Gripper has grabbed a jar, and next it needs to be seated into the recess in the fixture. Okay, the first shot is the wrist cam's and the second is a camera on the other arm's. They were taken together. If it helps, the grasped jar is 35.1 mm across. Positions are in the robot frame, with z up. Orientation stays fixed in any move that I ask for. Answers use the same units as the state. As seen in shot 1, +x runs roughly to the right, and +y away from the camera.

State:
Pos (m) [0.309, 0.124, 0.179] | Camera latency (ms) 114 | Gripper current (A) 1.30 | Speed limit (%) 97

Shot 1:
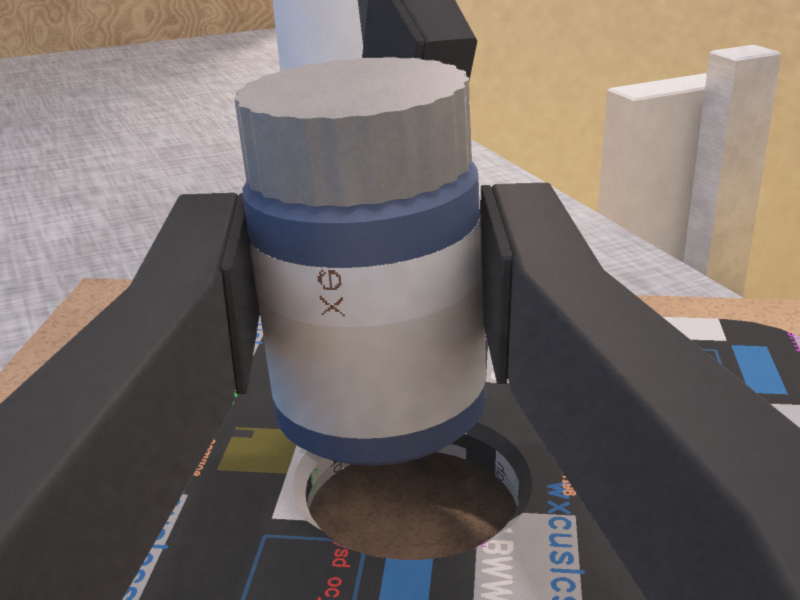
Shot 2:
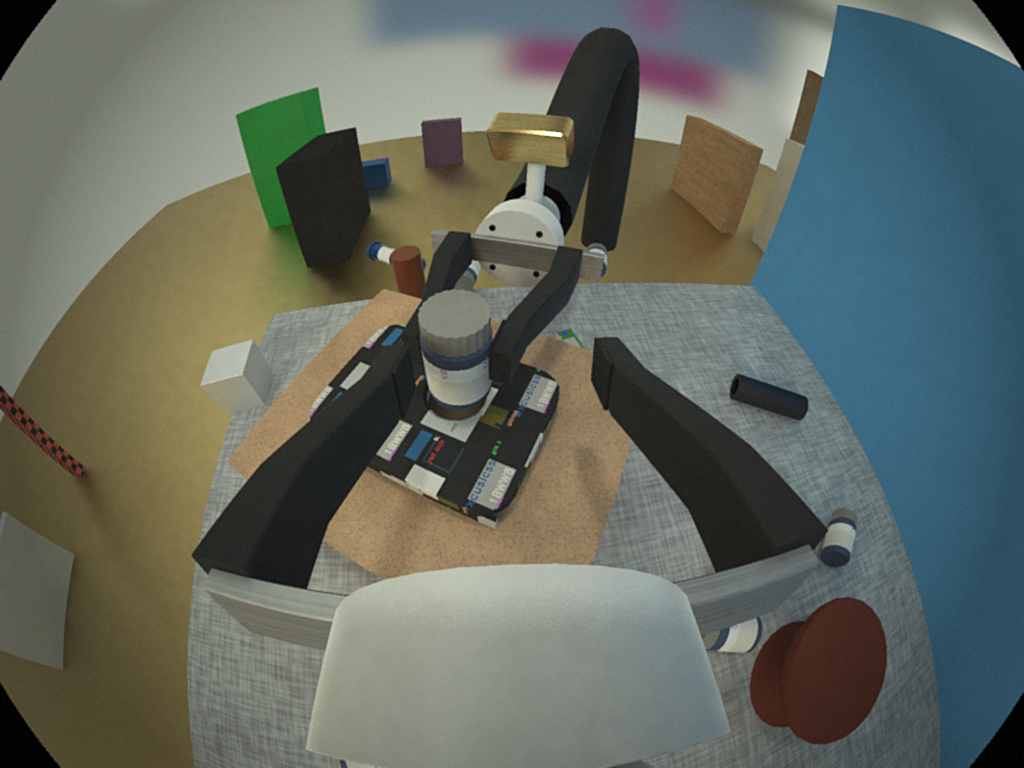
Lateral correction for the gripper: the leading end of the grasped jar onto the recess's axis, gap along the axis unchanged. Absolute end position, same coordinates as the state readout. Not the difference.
[0.314, 0.122, 0.179]
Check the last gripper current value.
1.30 A
